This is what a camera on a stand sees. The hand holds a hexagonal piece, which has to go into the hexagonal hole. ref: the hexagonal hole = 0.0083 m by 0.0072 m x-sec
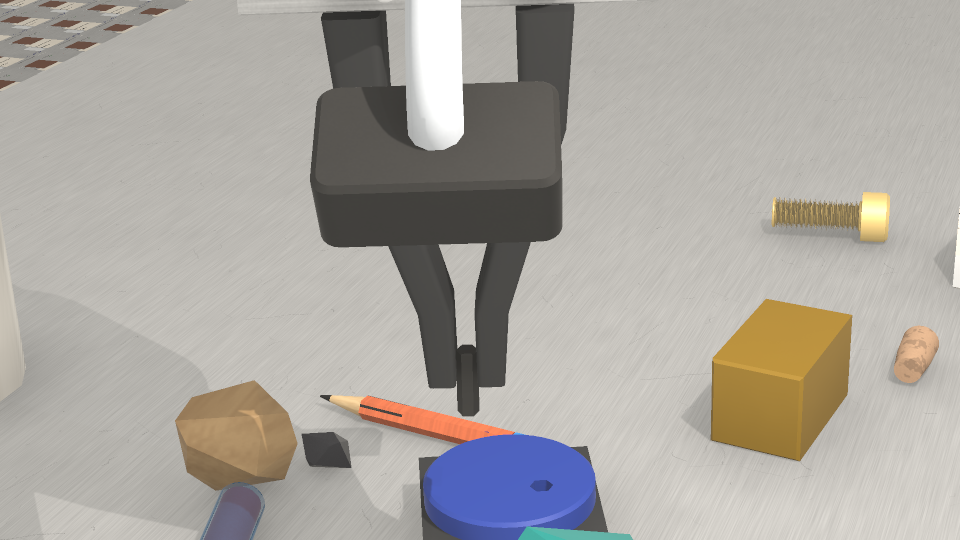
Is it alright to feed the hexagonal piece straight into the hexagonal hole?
No. Tilt the hexagonal piece's top 6° away from the camera, pivoting on its tip. Turn it 5° counterclockwise, as seen from its top. Move the hexagonal piece 23.6 mm right and 25.4 mm away from the camera. Then slide it straight in.

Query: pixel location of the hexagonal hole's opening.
(541, 485)

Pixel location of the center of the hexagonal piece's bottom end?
(468, 411)

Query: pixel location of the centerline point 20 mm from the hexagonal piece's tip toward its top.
(467, 360)

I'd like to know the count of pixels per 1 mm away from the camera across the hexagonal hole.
1.5

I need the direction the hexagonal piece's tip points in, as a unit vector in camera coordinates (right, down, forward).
[0.02, 0.87, 0.50]

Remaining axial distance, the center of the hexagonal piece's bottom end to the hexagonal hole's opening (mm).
45.2 mm

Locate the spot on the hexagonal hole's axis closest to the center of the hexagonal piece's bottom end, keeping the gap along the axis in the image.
(538, 372)

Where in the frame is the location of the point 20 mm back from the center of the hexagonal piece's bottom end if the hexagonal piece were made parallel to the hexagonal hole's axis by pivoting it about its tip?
(465, 357)

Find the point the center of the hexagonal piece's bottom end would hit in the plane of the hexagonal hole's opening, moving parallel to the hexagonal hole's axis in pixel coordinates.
(474, 528)
